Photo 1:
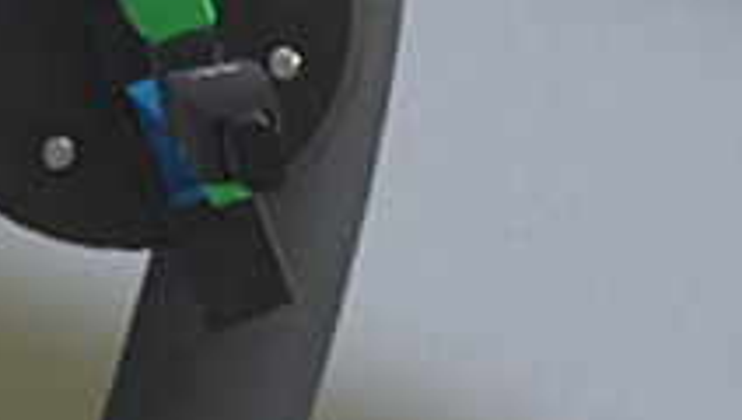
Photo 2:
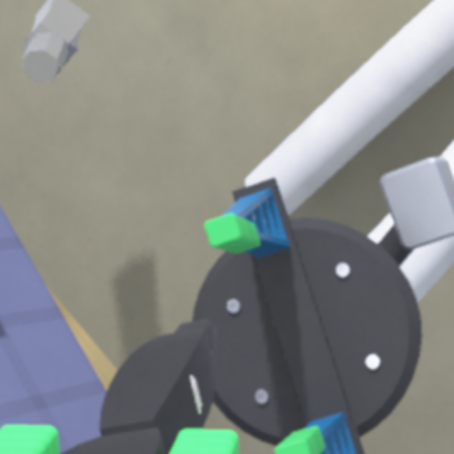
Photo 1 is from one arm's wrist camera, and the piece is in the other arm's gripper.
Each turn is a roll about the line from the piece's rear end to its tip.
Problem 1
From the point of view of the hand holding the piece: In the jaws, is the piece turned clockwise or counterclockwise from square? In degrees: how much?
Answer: 11 deg counterclockwise
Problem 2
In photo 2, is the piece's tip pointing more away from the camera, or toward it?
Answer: Away
